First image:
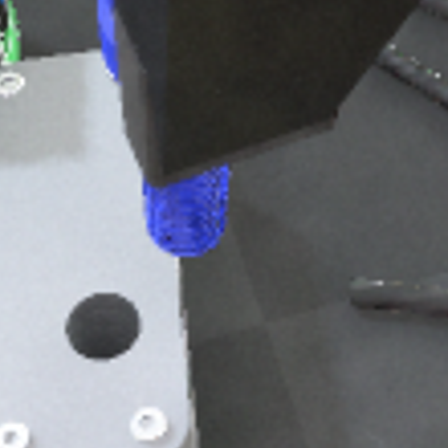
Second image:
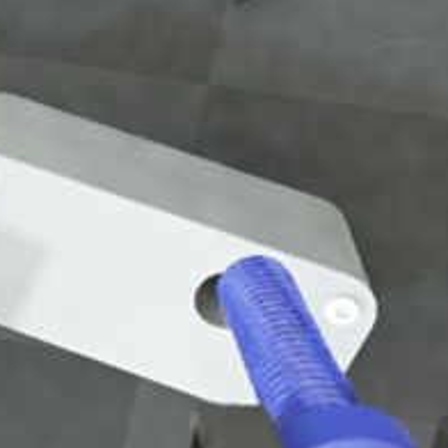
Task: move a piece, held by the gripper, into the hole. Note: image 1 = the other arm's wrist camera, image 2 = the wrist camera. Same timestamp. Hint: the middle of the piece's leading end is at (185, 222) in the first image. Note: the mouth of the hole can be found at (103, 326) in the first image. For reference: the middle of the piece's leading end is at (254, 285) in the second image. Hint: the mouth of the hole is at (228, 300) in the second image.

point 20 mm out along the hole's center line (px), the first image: (81, 252)
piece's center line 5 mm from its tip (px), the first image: (185, 204)
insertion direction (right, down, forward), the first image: [0.00, 0.41, 0.91]
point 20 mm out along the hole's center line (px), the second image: (236, 371)
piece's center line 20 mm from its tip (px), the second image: (289, 366)
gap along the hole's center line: 19 mm
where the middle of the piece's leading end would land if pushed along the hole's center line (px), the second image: (243, 224)
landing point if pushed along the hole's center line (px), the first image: (194, 295)
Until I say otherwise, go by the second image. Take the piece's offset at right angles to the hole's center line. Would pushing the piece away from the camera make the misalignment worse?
No
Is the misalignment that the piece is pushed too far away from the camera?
No
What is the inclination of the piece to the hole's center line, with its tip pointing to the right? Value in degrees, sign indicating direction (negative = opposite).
-7
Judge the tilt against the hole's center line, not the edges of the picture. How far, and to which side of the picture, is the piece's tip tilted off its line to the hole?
7° to the left
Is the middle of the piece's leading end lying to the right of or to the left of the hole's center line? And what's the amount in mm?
4 mm right
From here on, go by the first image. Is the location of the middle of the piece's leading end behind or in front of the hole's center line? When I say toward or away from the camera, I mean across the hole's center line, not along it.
behind
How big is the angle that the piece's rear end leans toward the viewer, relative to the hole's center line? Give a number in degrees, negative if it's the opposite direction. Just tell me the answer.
7
